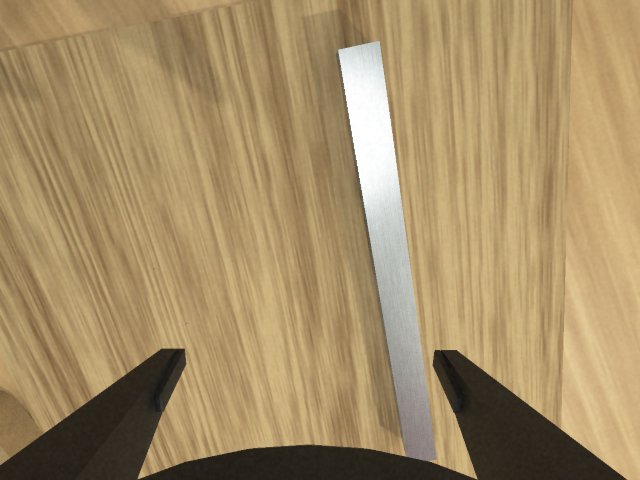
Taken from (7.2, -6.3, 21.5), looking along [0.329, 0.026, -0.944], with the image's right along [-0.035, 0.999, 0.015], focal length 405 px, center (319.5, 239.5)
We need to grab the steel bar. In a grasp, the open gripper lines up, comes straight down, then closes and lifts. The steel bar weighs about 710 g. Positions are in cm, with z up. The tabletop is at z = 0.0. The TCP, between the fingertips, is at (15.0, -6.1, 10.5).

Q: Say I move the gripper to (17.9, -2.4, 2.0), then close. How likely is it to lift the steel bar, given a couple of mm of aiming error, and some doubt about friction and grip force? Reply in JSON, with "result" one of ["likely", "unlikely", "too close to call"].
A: {"result": "too close to call"}
